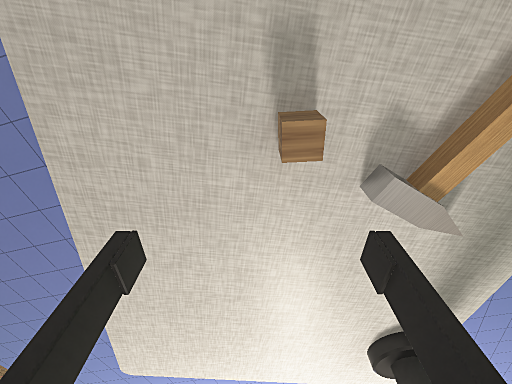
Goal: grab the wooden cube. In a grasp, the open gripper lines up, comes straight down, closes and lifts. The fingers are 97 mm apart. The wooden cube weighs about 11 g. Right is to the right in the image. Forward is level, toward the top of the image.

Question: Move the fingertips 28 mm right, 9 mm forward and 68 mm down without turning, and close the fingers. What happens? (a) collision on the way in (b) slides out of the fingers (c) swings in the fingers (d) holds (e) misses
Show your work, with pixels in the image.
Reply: Open fingertips: (222, 162) and (366, 162)
Their height above the table: 22 mm
Way in: clear.
The fingers overlap it by 4 mm from their tips.
Width at the pads: 25 mm
Once gripped, the pads press on it head-on.
Weight: about 11 g
Center of mass: (299, 135), 11 mm horizontally from the middle of where it's gripped
The pads can hold that.
Answer: d
